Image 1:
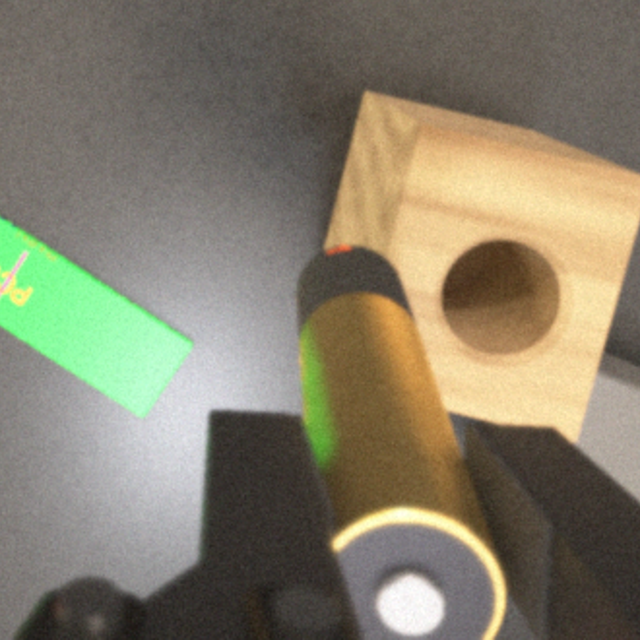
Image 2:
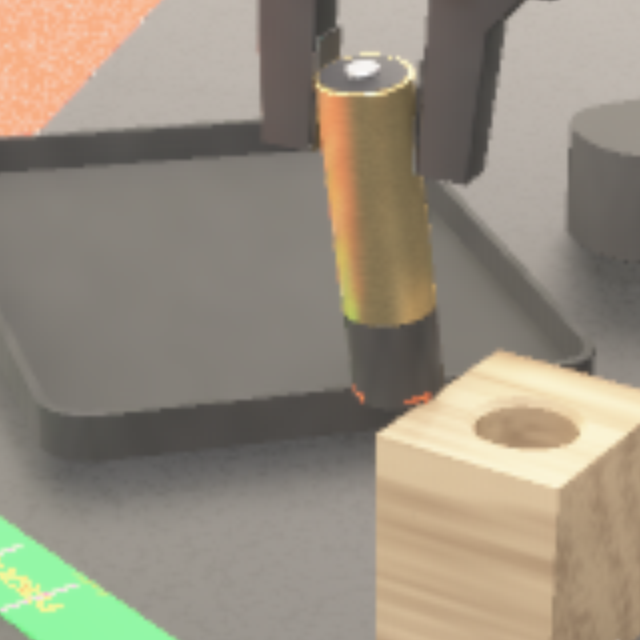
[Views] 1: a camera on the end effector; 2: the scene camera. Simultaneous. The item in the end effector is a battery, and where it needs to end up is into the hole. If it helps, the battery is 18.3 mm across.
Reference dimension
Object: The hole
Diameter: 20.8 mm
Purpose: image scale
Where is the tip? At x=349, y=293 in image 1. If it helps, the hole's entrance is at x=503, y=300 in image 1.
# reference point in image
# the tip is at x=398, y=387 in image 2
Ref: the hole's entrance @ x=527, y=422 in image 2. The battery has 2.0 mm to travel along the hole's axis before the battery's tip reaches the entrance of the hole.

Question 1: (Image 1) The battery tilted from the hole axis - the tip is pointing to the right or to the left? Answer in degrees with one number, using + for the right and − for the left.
4

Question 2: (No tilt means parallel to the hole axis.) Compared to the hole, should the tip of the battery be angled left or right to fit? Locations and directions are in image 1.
Left.

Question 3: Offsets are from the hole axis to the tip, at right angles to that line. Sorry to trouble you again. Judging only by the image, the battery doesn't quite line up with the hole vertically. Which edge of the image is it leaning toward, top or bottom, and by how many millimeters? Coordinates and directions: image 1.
Top, 2 mm

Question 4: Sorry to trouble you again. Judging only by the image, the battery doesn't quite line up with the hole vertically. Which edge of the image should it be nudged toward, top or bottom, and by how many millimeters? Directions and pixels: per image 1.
Bottom, 2 mm

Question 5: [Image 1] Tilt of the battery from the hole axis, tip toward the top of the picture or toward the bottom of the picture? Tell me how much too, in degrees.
Up, 6 deg

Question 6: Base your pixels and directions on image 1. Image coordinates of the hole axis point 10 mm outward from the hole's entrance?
x=525, y=322

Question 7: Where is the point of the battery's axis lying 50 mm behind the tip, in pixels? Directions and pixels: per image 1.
x=388, y=491

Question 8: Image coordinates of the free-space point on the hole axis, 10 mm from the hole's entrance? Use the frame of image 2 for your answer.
x=529, y=375

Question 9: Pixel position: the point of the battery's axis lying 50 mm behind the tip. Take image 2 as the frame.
x=372, y=151

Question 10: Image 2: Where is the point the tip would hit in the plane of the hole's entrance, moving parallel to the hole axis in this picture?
x=398, y=397

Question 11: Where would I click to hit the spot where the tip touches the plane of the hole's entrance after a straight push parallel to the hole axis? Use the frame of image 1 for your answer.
x=347, y=289
